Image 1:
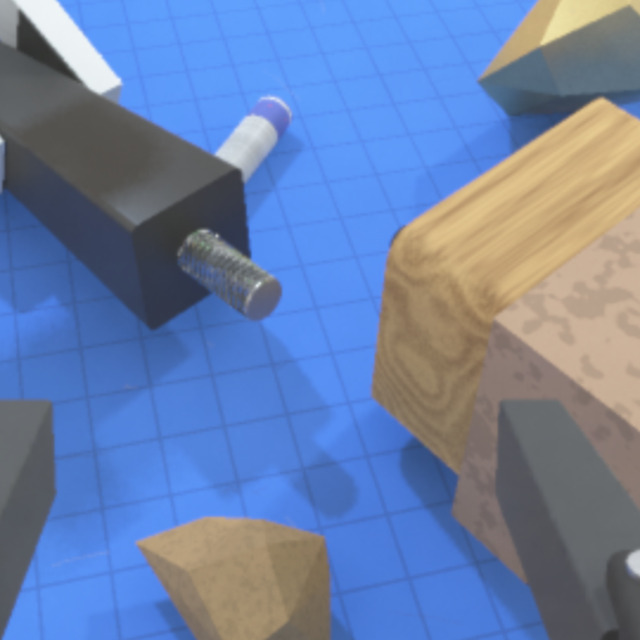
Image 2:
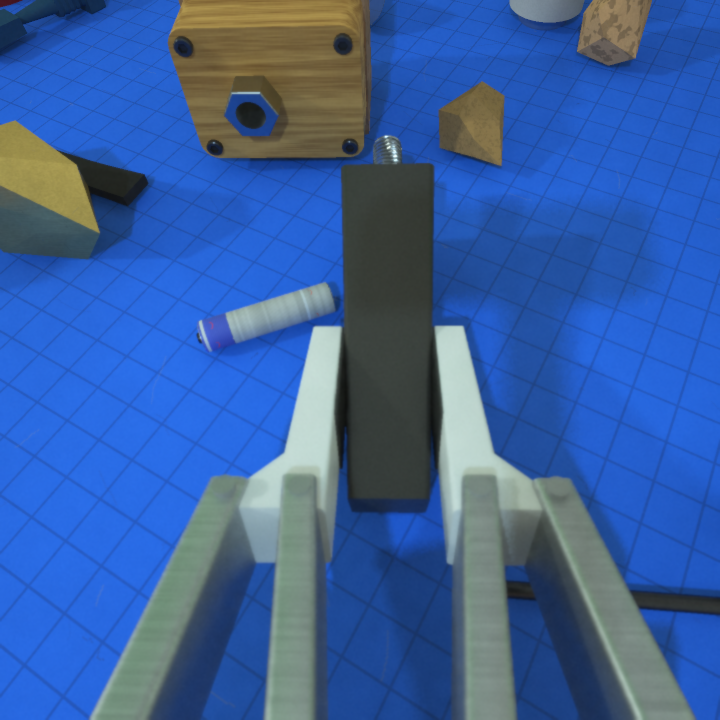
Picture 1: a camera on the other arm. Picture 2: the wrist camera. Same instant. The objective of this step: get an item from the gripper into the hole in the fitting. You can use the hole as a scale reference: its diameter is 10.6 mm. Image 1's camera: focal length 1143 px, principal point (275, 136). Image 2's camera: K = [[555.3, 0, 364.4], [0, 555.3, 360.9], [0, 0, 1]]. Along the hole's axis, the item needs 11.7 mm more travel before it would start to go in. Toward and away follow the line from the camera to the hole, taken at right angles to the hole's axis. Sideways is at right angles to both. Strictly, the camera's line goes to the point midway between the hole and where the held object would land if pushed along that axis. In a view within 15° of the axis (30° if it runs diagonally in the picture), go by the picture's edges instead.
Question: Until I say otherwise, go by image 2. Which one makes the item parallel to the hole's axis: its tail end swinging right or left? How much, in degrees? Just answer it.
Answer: 2° left
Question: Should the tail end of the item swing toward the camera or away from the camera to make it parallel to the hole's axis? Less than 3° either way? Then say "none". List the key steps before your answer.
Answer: Tip at (387, 145)
50 mm back along its center line: (387, 268)
If it were straight, that would be at (385, 255)
The difference has a component of 13.7 px away from the camera
At about 2.32 px/mm, that's 13.7 / 2.32 = 5.9 mm
Its tail end leans asin(5.9 / 50) = 7° that way, so its tip points toward the camera
Final answer: toward
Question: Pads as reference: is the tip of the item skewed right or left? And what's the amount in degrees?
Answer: 0°
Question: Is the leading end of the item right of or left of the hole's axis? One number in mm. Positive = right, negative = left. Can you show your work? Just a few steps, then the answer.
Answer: Tip at (387, 145), hole at (250, 115)
Gap along the axis ≈ 11.7 mm
Pushed straight in, it lands at (388, 124)
Its miss has a component of 137.4 px right
Scale that way ≈ 2.87 px/mm
Offset = 137.4 / 2.87 = 47.9 mm
Final answer: 47.9
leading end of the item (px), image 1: (264, 300)
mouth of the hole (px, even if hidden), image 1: (476, 207)
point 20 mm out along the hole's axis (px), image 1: (407, 158)
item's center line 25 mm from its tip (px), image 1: (186, 242)
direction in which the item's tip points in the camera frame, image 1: [0.67, 0.40, -0.63]
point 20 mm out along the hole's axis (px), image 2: (242, 153)
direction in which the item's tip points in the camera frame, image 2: [0.01, -0.91, 0.41]
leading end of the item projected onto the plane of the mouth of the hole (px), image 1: (305, 336)
